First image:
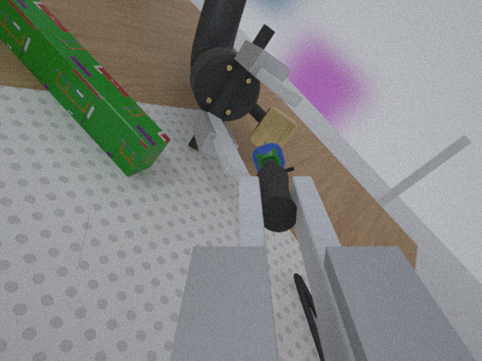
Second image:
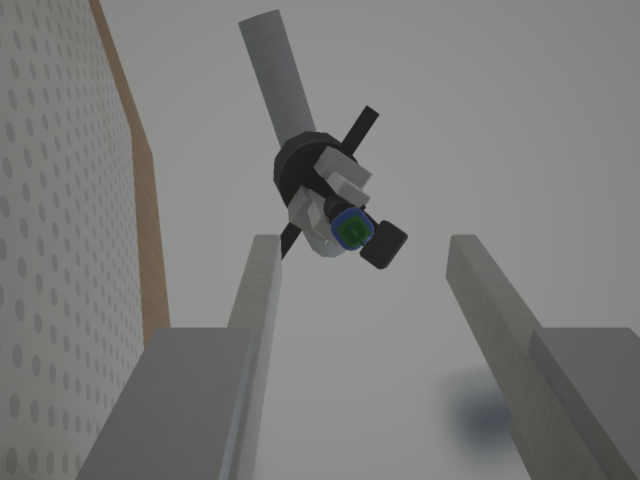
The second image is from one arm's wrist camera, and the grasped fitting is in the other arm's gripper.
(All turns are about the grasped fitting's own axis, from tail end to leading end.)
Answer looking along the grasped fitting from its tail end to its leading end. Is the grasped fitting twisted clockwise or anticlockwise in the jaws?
anticlockwise
